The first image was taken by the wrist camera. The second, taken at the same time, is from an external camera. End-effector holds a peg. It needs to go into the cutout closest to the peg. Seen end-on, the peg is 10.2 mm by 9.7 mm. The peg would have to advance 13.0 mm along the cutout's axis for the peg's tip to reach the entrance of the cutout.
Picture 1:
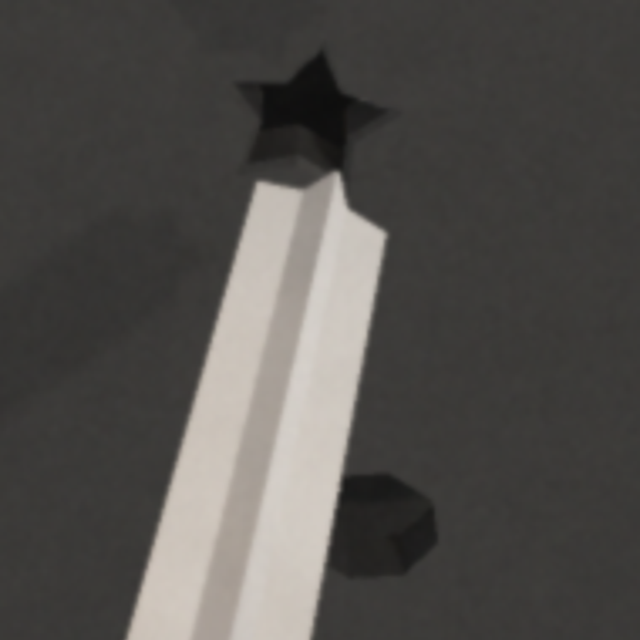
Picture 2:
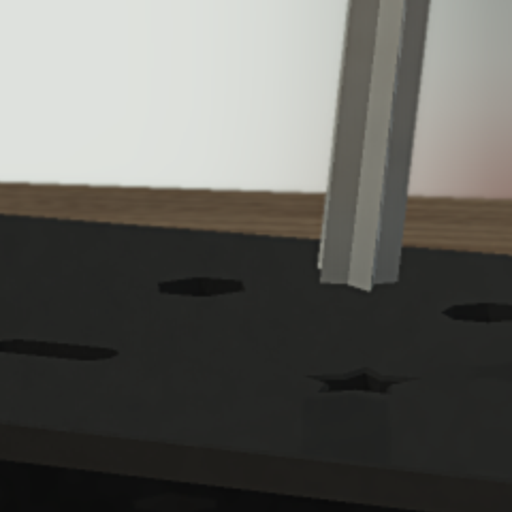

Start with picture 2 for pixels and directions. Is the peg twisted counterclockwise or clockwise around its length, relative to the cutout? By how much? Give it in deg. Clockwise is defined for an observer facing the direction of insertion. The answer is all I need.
Clockwise, 9 degrees
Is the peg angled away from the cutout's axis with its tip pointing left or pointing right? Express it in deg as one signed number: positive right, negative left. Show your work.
Tip at (354, 278)
30 mm back along its center line: (381, 39)
If it were straight, that would be at (352, 34)
The difference has a component of 28.4 px right
At about 8.32 px/mm, that's 28.4 / 8.32 = 3.4 mm
Its rear end leans asin(3.4 / 30) = 7° that way, so its tip points left
Final answer: -7
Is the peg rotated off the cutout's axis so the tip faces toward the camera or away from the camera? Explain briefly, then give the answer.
If it were straight, the peg would be seen about 78° from end-on
It's seen about 73° from end-on
Its rear end leans 78 - 73 = 5° toward the camera, so its tip points away from the camera
Final answer: Away
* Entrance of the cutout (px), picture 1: (306, 122)
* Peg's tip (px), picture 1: (314, 223)
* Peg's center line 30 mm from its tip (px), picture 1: (243, 520)
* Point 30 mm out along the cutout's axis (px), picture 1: (304, 385)
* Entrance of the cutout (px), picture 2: (359, 381)
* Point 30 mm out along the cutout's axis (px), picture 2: (358, 141)
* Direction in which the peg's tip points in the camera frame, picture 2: [-0.10, 0.95, 0.29]
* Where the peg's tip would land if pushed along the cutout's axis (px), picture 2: (354, 381)
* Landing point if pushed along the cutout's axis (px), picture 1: (314, 120)
